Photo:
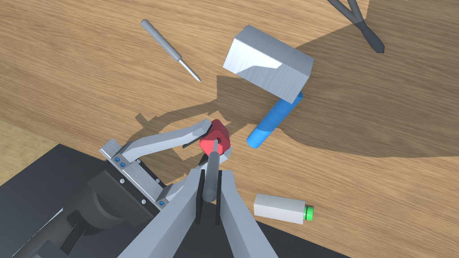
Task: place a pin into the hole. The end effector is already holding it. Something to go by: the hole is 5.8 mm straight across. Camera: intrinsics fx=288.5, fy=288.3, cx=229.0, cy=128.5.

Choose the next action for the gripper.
Swing the pin's rear end 3 degrees to the right, pivoting on its leading end. Move the pin 1.6 mm to the right and 1.5 mm away from the viewer. Then slide it straight in.

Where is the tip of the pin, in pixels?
(216, 139)

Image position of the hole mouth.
(218, 140)

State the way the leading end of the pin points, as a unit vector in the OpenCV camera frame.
[0.00, -0.32, 0.95]

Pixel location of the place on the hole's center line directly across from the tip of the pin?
(218, 140)

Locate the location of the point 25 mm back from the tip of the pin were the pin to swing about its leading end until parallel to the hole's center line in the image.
(216, 150)

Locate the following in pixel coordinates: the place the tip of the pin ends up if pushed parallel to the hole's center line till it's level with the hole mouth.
(216, 139)

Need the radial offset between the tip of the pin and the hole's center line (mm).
2.1
